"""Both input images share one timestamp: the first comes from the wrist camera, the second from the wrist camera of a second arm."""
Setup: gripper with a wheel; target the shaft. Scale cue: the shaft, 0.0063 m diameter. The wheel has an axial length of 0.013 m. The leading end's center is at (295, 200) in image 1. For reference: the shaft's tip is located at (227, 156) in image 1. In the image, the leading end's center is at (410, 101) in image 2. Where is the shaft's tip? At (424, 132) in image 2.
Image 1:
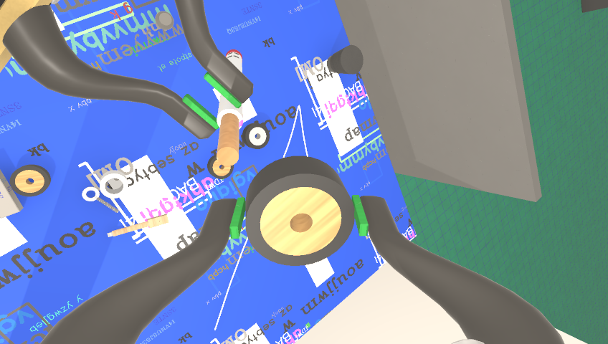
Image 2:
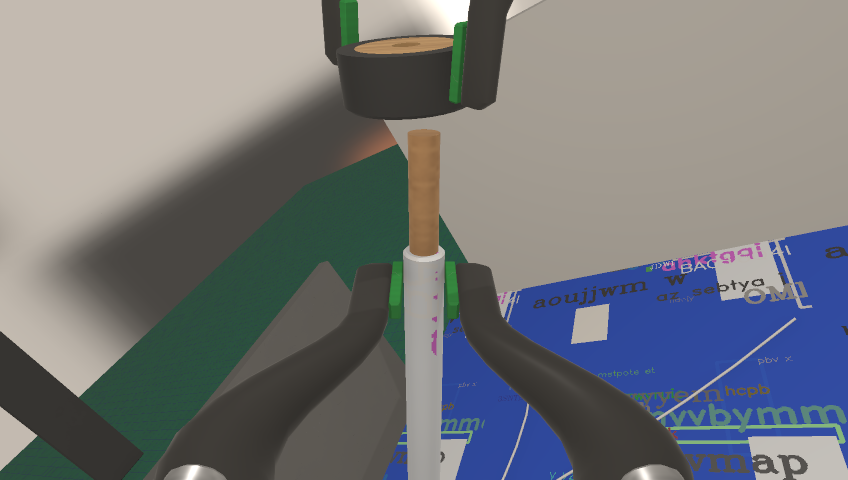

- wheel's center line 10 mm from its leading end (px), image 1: (300, 217)
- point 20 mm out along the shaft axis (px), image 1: (225, 197)
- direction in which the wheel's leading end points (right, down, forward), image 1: [-0.15, -0.44, 0.89]
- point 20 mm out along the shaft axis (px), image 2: (424, 18)
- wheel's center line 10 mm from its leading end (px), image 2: (407, 57)
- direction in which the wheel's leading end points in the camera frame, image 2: [0.06, 0.86, 0.50]
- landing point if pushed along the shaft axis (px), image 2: (410, 108)
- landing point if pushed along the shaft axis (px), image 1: (295, 197)
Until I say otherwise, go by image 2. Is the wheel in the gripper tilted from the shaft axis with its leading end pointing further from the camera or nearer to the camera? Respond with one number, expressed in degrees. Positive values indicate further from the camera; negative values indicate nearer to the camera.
5
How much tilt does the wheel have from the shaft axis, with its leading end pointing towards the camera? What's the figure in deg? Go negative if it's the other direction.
-5
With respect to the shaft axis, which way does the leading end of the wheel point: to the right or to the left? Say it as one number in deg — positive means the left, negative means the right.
-4
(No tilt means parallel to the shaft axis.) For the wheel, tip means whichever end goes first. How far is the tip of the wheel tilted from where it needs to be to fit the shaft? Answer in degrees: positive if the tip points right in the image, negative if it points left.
+4°
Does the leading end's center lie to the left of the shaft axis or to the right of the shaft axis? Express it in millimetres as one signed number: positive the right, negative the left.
-2.8
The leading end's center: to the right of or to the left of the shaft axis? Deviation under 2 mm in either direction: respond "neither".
left
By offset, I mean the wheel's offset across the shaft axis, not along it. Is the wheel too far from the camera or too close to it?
Too far from the camera, by 25.6 mm.
